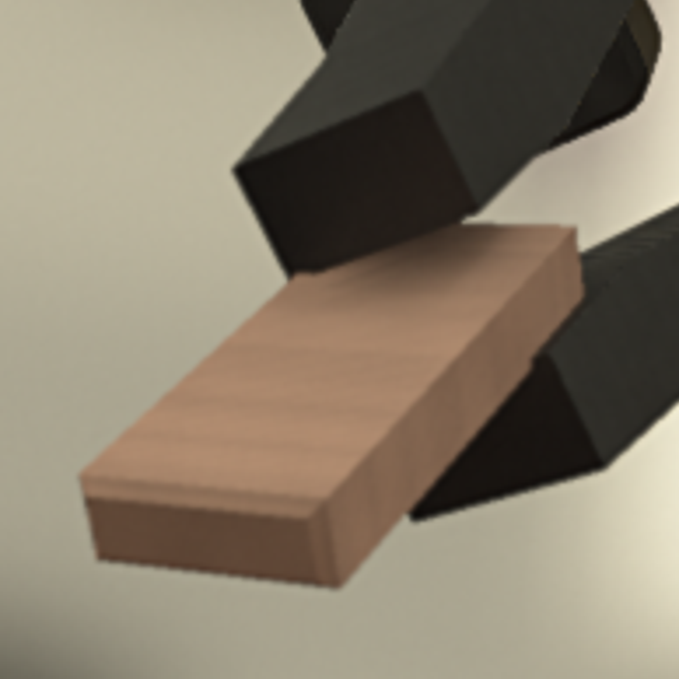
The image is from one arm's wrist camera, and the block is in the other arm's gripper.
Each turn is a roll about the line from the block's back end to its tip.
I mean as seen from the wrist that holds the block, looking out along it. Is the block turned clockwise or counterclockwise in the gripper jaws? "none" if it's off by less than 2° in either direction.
counterclockwise
